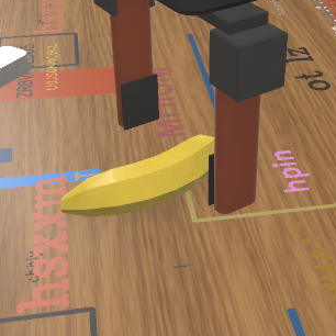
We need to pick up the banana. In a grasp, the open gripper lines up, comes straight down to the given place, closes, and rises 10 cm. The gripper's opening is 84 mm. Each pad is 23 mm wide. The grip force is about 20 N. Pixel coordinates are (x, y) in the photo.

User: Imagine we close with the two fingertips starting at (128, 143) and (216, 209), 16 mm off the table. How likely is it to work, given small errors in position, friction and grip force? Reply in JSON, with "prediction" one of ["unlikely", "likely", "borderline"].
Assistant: {"prediction": "borderline"}
